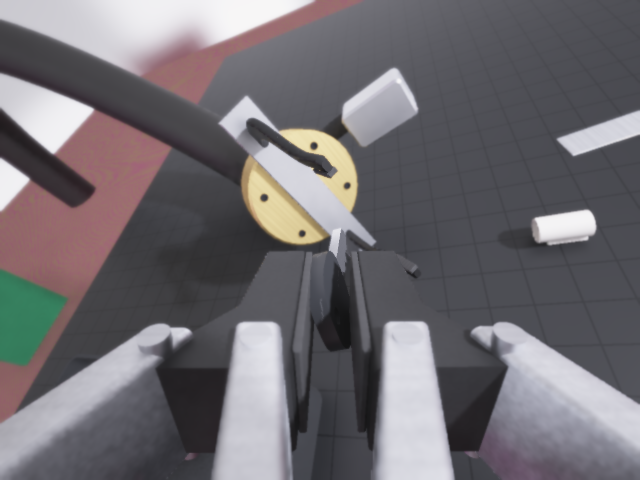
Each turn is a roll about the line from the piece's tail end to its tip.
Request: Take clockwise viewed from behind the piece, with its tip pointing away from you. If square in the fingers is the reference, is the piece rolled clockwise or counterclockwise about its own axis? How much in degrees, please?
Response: counterclockwise, 18 degrees
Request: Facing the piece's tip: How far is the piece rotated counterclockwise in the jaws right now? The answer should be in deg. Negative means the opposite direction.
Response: -18
